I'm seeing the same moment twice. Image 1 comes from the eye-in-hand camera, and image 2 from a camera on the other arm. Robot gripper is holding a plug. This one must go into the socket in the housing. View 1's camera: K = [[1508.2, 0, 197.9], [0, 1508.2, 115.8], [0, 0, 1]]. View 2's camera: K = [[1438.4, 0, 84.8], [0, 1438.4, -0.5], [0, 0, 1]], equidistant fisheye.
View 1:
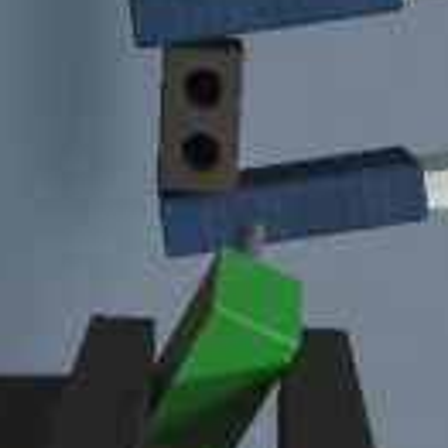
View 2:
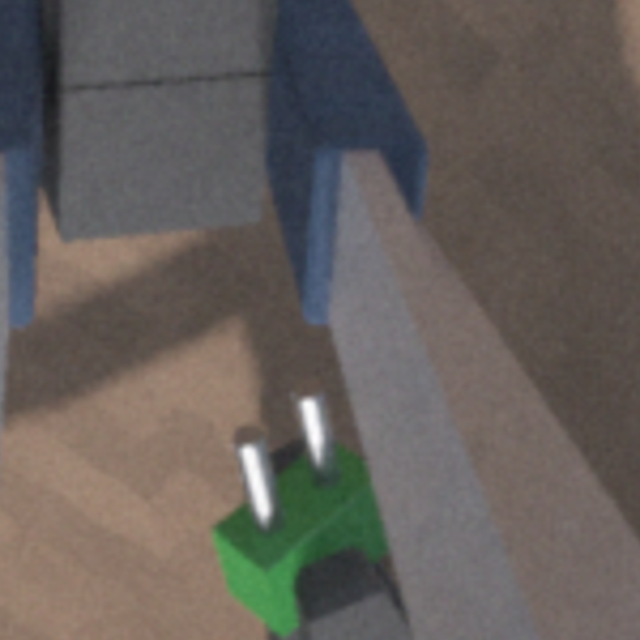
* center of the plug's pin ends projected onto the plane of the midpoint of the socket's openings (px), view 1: [232, 224]
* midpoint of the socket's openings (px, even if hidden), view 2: [148, 207]
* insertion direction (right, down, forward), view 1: [0.01, -0.12, 0.99]
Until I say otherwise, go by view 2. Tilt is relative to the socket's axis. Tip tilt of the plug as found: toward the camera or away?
As found, the tip is tilted 8° toward the camera.
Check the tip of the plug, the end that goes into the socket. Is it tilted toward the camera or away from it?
Toward the camera
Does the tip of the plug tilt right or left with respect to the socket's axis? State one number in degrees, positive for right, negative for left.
-14
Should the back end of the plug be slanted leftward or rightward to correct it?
It should be slanted leftward.
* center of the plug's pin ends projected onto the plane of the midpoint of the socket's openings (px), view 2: [298, 219]
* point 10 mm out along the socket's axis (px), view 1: [198, 132]
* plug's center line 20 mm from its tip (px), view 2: [306, 536]
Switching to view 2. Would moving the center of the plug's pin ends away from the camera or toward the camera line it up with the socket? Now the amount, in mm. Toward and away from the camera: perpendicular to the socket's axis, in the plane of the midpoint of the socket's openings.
away, 0.5 mm
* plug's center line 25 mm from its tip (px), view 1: [216, 387]
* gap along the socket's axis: 22.2 mm
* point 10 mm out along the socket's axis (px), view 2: [144, 298]
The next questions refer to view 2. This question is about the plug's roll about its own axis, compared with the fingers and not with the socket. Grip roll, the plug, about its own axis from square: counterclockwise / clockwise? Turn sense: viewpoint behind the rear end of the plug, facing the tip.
clockwise
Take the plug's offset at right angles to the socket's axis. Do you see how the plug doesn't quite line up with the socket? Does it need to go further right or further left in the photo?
It needs to go further left.
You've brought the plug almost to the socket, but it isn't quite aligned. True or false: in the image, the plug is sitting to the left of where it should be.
False
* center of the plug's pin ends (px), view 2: [278, 412]
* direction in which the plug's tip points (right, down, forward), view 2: [-0.24, -0.85, -0.47]
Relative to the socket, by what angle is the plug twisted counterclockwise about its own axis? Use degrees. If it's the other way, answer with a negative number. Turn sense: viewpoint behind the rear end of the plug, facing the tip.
-24
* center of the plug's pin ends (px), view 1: [234, 262]
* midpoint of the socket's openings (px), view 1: [200, 121]
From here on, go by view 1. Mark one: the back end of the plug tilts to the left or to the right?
left
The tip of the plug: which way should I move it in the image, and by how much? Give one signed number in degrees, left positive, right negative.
4°
